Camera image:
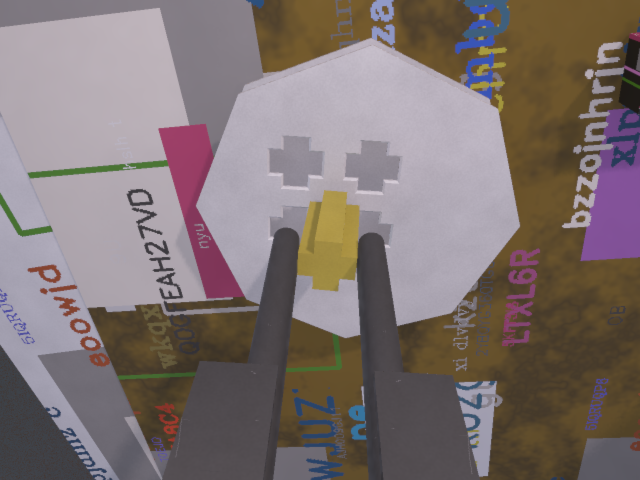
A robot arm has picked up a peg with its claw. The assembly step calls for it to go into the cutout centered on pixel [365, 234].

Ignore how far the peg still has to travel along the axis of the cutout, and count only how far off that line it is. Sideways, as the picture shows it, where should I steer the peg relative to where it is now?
Further right
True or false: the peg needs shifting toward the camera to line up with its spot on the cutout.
False
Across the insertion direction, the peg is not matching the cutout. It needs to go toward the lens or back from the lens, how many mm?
Back from the lens, 12.8 mm.
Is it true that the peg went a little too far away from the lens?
No
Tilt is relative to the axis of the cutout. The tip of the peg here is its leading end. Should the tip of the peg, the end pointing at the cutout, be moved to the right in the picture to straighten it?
No
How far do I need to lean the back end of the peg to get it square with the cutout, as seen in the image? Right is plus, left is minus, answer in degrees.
2°
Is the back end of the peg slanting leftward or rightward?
It slants leftward.
